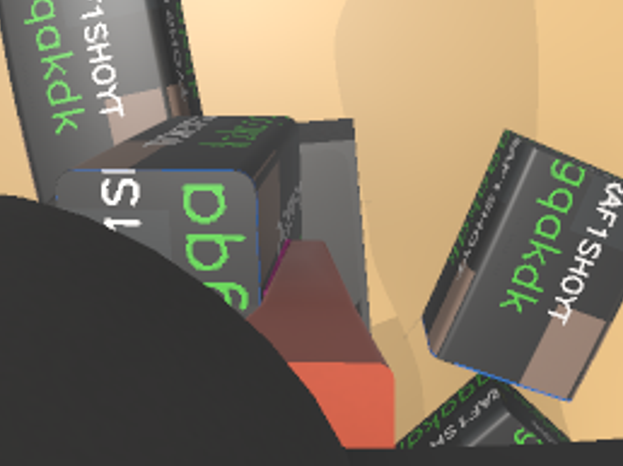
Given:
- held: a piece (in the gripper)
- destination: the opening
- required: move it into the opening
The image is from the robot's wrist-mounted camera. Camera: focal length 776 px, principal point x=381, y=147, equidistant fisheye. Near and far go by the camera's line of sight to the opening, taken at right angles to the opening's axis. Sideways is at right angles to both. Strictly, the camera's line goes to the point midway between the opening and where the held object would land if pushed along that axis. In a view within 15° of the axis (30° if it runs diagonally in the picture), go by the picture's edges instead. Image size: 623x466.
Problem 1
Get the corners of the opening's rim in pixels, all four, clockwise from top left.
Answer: x=206, y=159, x=347, y=148, x=363, y=331, x=230, y=340
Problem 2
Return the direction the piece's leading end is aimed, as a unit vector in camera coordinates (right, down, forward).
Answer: [0.00, -0.17, 0.99]
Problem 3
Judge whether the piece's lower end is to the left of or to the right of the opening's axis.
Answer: Left
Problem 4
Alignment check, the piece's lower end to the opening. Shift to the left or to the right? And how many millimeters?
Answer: Right, 13 mm
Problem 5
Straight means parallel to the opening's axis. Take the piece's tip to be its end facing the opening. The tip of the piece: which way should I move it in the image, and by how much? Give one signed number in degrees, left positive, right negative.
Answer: 2.1°
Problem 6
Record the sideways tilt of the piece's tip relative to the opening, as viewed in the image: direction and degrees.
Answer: Right, 2.1°
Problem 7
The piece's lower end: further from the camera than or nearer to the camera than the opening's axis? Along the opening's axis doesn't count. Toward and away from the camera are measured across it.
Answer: Nearer
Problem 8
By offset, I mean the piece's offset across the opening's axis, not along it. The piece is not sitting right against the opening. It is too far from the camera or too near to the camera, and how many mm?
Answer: Too near to the camera, by 4 mm.
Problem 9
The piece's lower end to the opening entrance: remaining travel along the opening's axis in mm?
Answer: 5 mm
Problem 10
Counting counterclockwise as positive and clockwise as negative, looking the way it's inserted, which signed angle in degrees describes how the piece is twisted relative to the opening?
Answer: -4.3°
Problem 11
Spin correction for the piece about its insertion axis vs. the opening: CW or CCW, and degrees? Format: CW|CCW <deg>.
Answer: CCW 4.3
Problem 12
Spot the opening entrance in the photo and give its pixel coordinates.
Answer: x=286, y=248
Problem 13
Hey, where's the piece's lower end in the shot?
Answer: x=232, y=212
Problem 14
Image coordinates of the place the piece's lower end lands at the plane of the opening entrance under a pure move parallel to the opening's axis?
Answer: x=236, y=205
